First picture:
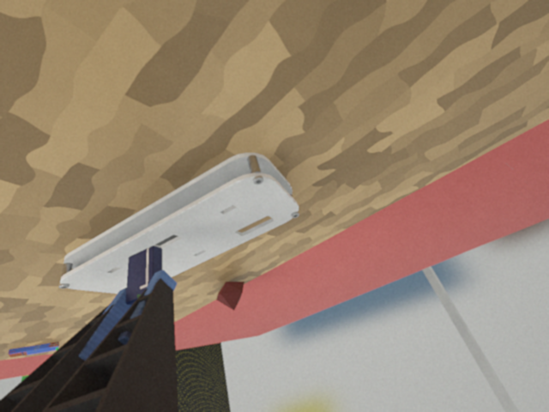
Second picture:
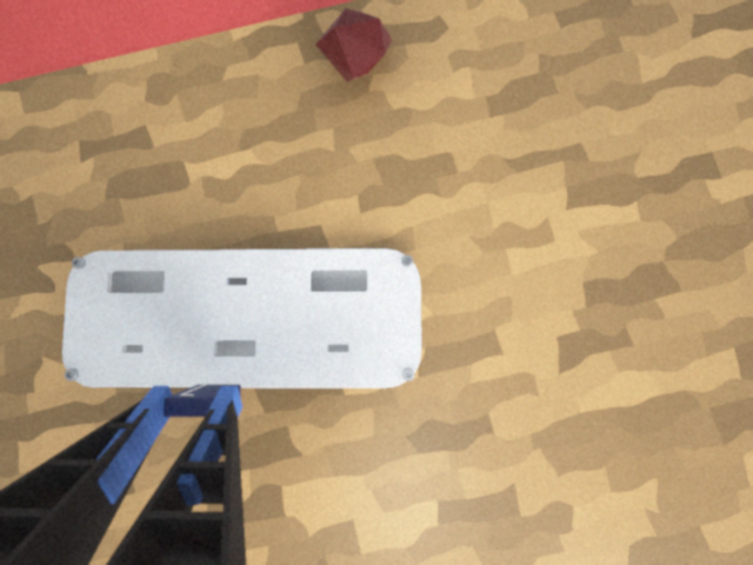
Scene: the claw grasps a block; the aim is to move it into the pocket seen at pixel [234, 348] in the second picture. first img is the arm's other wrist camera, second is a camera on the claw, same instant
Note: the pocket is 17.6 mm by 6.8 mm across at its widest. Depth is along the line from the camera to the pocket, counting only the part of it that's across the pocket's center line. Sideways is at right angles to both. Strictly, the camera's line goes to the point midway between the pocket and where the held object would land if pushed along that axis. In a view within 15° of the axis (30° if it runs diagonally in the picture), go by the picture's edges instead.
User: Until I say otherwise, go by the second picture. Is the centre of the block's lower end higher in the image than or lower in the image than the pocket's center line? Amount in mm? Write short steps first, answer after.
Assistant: Leading end at x=219, y=391, pocket at x=234, y=348
Gap along the axis ≈ 10.3 mm
Pushed straight in, it lands at x=230, y=386
Its miss has a component of 34.1 px toward the bottom of the picture
Scale that way ≈ 2.41 px/mm
Offset = 34.1 / 2.41 = 14.1 mm
So: 14.1 mm lower
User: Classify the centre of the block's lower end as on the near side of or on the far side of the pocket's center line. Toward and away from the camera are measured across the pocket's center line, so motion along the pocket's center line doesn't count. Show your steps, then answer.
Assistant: The second picture: leading end at x=219, y=391, pocket at x=234, y=348
The first picture: leading end at x=145, y=251, pocket at x=166, y=242
Let g be the gap along the axis, d the offset away from the second picture's camera, and s the offset downward in the second picture
s ≈ 14.1 mm
In the second picture it looks 8.5 mm out along the axis: 0.39 g + 0.92 d - 0.1 s = 8.5
In the first picture it looks 3.7 mm out along the axis: 0.89 g - 0.42 d - 0.2 s = 3.7
Solving: g = 10.3 mm, d = 6.4 mm
So: Far side
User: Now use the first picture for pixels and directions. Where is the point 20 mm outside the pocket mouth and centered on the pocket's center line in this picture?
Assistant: x=168, y=275
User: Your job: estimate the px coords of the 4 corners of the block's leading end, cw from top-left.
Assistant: x=130, y=255, x=153, y=245, x=160, y=247, x=138, y=257
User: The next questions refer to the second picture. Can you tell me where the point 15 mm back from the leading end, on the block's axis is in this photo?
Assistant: x=201, y=401
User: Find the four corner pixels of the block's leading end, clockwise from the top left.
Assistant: x=199, y=385, x=239, y=385, x=239, y=398, x=198, y=398
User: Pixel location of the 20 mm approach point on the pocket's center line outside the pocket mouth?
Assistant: x=212, y=354
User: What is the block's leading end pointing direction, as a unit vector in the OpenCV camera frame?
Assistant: [-0.03, 0.09, 1.00]
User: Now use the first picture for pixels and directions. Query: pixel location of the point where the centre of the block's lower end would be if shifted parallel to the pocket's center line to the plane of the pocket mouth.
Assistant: x=145, y=233
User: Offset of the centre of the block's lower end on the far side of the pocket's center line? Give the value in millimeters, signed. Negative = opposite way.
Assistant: -11.5
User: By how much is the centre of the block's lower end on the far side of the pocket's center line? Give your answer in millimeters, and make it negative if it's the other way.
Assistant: -11.5
